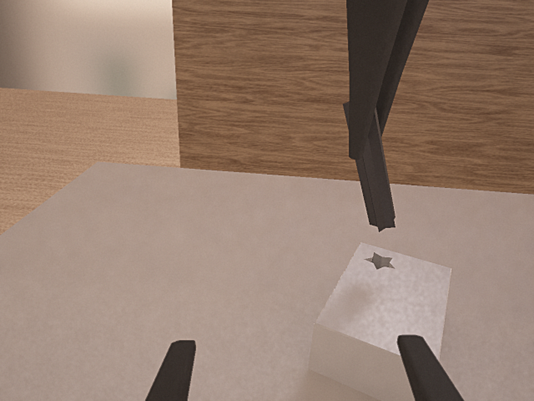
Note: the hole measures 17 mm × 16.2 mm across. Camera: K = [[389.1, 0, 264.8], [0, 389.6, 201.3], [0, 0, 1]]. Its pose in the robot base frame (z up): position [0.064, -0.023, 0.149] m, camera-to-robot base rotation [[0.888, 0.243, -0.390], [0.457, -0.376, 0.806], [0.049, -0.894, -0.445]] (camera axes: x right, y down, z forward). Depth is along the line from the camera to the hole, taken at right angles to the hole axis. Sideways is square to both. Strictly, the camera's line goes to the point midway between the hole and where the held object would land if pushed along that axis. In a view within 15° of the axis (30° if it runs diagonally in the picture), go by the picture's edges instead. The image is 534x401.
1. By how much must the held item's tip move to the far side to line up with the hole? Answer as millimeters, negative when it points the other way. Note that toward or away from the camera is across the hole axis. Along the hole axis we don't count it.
4

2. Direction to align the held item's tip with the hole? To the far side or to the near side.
far side

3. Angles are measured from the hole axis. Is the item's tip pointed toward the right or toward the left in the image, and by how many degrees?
Toward the right, 17°

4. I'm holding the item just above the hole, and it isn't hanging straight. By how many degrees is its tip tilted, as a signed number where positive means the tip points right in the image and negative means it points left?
17°

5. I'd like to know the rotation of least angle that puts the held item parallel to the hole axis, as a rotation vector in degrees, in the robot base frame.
[-15, 16, 0]

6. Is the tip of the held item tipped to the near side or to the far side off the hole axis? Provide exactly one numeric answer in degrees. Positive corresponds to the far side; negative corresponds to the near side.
13

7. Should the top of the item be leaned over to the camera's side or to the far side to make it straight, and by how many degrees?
To the far side, 13 degrees.

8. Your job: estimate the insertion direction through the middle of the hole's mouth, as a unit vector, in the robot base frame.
[0.00, 0.00, -1.00]

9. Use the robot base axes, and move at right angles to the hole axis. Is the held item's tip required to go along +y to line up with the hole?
yes
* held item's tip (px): (383, 223)
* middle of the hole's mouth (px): (380, 261)
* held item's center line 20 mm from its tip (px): (377, 191)
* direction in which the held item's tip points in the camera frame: [0.31, 0.80, 0.51]
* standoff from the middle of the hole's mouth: 25 mm
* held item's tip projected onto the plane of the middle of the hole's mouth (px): (375, 264)
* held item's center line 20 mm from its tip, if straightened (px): (391, 187)
